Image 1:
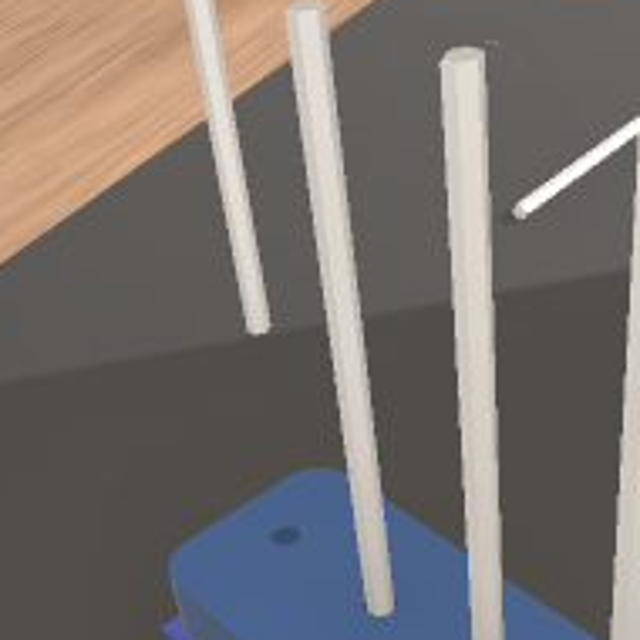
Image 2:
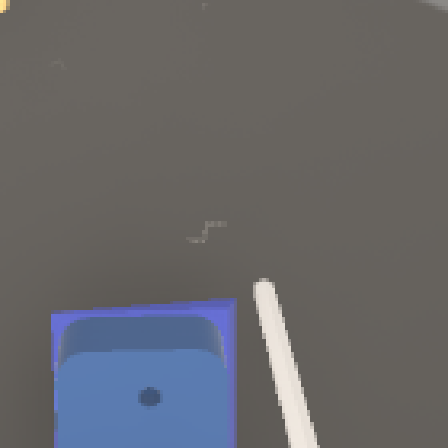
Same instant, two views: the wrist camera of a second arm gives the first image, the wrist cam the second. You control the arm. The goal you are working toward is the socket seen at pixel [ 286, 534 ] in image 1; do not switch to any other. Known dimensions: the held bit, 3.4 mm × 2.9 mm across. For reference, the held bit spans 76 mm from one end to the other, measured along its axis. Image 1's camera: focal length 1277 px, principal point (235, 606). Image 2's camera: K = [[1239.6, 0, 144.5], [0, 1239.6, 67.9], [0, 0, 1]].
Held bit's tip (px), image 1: (259, 329)
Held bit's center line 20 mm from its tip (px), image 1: (235, 201)
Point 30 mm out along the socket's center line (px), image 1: (249, 344)
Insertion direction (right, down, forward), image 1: [0.17, 0.69, 0.70]
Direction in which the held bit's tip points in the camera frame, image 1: [0.17, 0.69, 0.70]
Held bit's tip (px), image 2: (263, 288)
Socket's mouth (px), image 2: (149, 398)
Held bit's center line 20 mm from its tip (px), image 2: (279, 352)
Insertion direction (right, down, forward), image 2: [-0.02, -0.27, 0.96]
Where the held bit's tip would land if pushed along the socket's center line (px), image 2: (255, 256)
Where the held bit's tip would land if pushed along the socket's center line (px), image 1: (271, 396)

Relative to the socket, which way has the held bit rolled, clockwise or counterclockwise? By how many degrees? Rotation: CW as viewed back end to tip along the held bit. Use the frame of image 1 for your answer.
Can't tell exactly from this view: somewhere between 10° clockwise and 31° counterclockwise. I'd look again from closer, or from another side.

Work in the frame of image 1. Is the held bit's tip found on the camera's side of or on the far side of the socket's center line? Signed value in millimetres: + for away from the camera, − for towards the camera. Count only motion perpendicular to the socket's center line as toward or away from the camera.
+31.1

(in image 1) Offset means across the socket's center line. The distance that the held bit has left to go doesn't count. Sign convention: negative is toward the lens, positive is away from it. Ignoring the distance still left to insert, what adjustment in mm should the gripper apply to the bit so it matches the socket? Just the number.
-31.1
